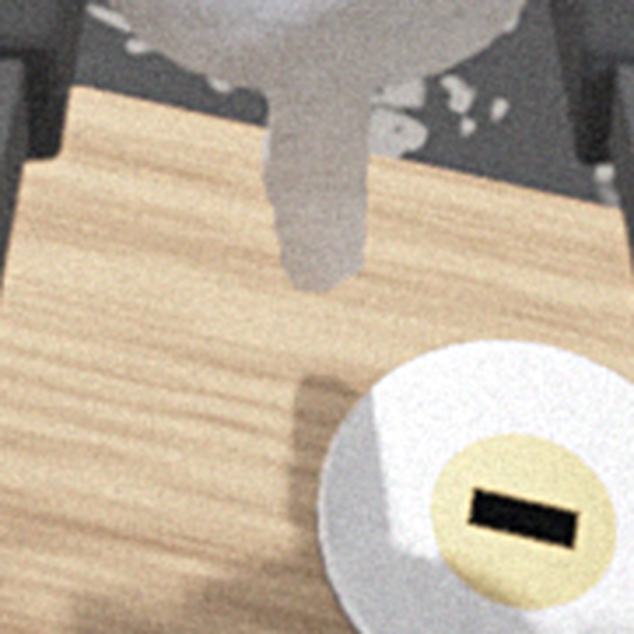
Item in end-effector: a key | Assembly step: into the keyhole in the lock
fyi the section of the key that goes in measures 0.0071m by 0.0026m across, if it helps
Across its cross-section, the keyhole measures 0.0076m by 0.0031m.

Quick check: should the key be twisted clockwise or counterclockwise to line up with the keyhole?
clockwise

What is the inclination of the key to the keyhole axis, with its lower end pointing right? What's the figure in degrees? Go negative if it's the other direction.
5

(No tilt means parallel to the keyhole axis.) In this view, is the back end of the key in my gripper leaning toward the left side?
Yes

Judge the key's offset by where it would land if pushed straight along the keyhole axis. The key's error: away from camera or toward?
Away from the camera.

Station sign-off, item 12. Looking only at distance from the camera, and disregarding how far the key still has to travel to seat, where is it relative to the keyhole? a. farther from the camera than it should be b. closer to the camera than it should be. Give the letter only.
a

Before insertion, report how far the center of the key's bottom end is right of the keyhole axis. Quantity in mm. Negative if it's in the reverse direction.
-18.3

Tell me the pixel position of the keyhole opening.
(523,518)

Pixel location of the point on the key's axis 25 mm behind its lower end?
(315,49)

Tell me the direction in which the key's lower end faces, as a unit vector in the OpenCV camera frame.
[0.00, 0.69, 0.72]

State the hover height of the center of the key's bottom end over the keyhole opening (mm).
5.9 mm

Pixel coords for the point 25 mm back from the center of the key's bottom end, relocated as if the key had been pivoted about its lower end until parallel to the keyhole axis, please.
(353,56)

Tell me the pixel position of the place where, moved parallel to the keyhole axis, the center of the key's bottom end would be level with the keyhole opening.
(303,320)
